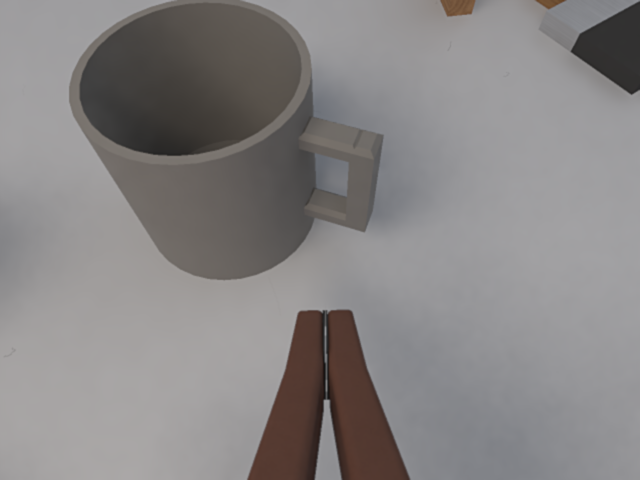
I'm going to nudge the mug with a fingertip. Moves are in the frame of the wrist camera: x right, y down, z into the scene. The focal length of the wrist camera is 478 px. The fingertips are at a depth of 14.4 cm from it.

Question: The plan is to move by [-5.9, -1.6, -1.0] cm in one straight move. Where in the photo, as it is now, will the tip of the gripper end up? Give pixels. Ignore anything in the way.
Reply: [115, 281]

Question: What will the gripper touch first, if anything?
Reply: Nothing

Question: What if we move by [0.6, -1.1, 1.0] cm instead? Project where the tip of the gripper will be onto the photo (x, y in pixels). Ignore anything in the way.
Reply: [344, 294]

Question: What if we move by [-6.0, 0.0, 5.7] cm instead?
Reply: [180, 306]

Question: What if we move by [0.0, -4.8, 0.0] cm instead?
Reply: [325, 175]
